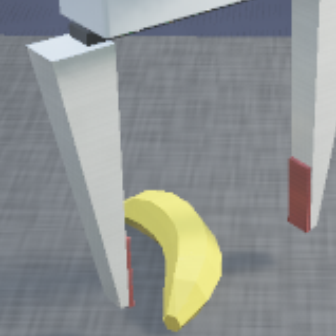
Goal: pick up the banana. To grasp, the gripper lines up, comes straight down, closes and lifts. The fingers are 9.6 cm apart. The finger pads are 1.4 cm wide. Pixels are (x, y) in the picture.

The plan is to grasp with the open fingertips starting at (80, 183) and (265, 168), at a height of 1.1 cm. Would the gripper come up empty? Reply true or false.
true
